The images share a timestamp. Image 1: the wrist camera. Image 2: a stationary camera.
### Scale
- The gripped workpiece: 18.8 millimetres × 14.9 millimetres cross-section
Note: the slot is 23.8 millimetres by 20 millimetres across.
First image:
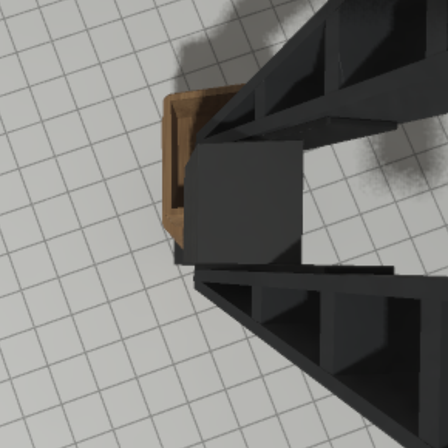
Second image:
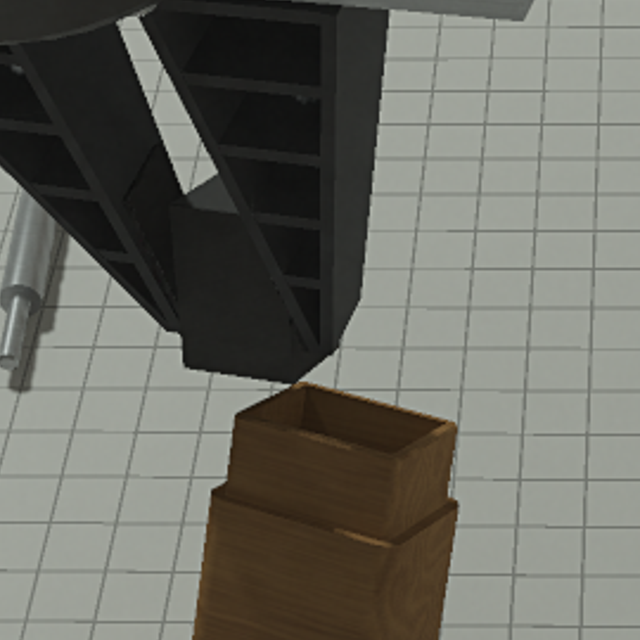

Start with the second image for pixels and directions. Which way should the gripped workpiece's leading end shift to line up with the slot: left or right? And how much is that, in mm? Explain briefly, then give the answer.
Leading end at (262, 358), slot at (348, 418)
Gap along the axis ≈ 5.8 mm
Pushed straight in, it lands at (257, 394)
Its miss has a component of 92.8 px left
Scale that way ≈ 6.66 px/mm
Offset = 92.8 / 6.66 = 13.9 mm
Answer: 13.9 mm right

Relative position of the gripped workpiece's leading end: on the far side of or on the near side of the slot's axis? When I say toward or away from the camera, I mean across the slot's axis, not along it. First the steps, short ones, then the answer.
The second image: leading end at (262, 358), slot at (348, 418)
The first image: leading end at (223, 214), slot at (221, 149)
Let g be the gap along the axis, d the offset away from the second image's camera, and s the offset to the right in the second image
s ≈ -13.9 mm
In the second image it looks 7.2 mm out along the axis: 0.95 g + 0.31 d + 0.01 s = 7.2
In the first image it looks -2.0 mm across the axis (right is positive): -0.97 d - 0.24 s = -2.0
Solving: g = 5.9 mm, d = 5.5 mm
Answer: far side

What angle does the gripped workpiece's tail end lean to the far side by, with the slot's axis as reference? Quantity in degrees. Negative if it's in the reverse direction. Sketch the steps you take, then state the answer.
Leading end at (262, 358)
10 mm back along its center line: (257, 296)
If it were straight, that would be at (270, 294)
The difference has a component of 2.1 px to the near side
At about 1.82 px/mm, that's 2.1 / 1.82 = 1.2 mm
Its tail end leans asin(1.2 / 10) = 7° that way, so its leading end points to the far side
Answer: -7

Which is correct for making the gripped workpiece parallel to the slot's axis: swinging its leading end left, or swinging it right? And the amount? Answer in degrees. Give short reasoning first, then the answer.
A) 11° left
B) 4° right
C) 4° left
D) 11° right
Leading end at (262, 358)
10 mm back along its center line: (257, 296)
If it were straight, that would be at (270, 294)
The difference has a component of 12.6 px left
At about 6.72 px/mm, that's 12.6 / 6.72 = 1.9 mm
Its tail end leans asin(1.9 / 10) = 11° that way, so its leading end points right
Answer: A
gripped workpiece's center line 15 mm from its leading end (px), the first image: (236, 208)
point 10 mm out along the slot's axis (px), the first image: (218, 134)
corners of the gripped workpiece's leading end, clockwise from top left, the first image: (184, 168), (266, 165), (264, 263), (182, 262)
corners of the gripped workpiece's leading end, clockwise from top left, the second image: (183, 368), (232, 332), (340, 347), (294, 385)
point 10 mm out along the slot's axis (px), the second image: (357, 355)
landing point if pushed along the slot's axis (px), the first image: (225, 220)

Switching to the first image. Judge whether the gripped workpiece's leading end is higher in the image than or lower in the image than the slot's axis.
lower
